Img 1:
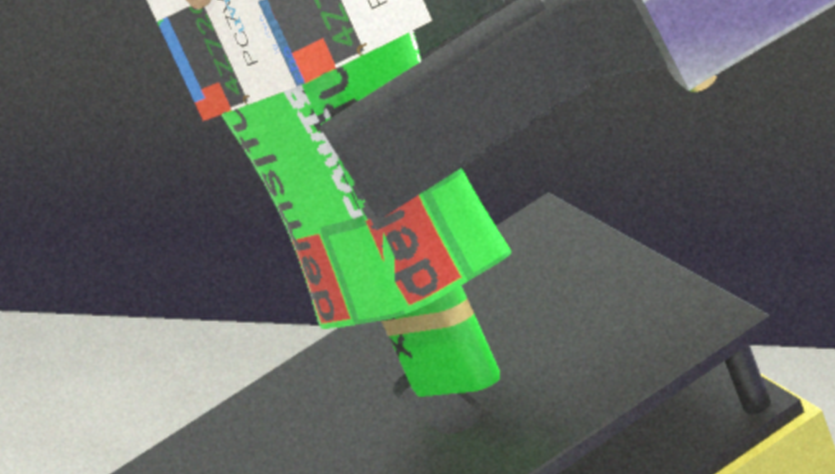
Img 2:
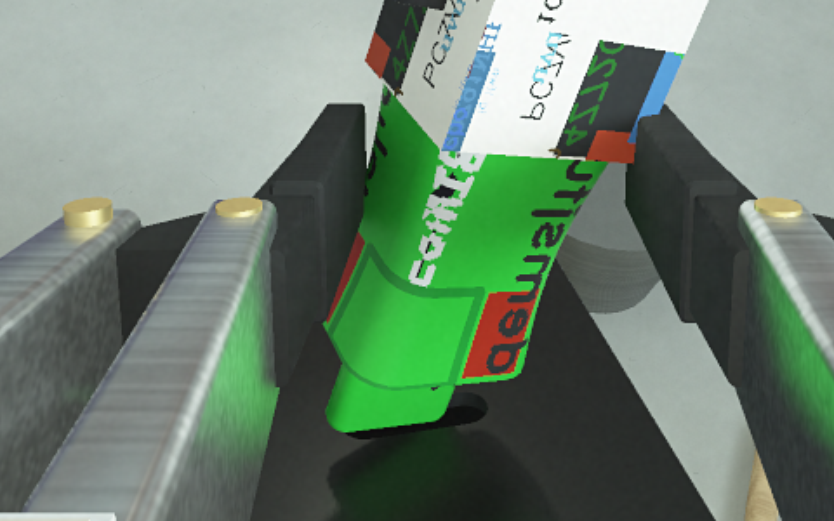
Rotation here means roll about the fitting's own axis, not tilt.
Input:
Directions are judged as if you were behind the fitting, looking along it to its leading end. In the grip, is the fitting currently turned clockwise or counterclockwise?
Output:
counterclockwise
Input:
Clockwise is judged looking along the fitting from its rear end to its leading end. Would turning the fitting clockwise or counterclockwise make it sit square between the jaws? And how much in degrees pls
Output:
clockwise, 29°
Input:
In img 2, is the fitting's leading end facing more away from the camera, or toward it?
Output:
away
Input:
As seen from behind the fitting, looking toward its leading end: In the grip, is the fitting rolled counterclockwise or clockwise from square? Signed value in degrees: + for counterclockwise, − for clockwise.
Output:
+29
